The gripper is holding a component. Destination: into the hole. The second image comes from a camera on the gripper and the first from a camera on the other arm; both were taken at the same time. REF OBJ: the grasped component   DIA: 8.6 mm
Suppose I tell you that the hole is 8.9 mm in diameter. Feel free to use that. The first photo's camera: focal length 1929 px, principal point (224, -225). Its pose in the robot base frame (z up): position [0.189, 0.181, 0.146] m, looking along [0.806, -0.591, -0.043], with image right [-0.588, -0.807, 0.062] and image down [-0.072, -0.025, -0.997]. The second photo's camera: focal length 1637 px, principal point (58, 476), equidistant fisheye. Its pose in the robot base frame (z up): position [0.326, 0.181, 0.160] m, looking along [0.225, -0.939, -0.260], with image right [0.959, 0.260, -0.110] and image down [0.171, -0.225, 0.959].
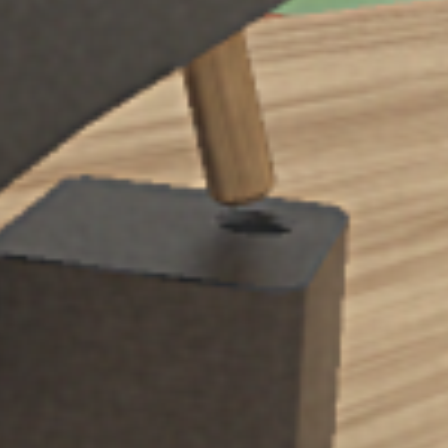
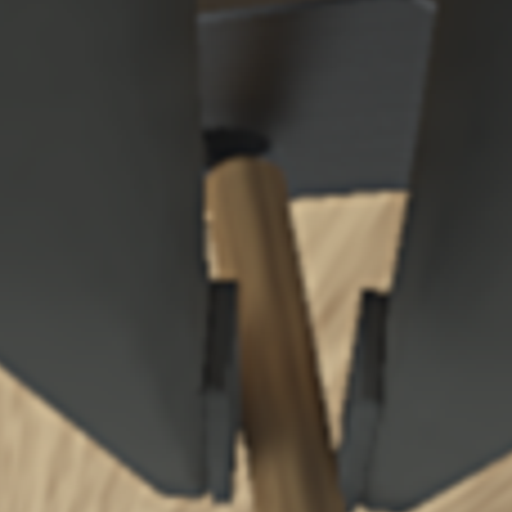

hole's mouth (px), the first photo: (255, 222)
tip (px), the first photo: (244, 198)
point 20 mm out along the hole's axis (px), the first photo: (265, 63)
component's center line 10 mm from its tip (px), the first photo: (228, 121)
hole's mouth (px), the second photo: (229, 150)
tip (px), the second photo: (242, 173)
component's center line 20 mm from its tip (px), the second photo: (270, 335)
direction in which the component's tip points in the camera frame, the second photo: [-0.08, -0.89, 0.45]
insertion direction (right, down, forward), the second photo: [0.11, -0.96, 0.26]
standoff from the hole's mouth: 3 mm
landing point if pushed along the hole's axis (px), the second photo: (244, 150)
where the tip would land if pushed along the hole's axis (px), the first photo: (243, 220)
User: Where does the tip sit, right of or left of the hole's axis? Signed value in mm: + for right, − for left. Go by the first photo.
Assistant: -2
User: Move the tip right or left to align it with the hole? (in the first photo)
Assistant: right
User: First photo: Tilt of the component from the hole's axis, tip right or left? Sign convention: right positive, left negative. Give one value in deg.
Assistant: 16
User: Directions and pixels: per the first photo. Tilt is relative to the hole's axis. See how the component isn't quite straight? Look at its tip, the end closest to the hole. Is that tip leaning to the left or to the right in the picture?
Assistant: Right
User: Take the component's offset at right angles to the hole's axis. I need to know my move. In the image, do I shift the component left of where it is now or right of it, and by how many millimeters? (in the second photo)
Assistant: Left of it, 2 mm
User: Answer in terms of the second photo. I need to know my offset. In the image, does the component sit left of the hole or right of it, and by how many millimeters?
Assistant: Right of it, 2 mm
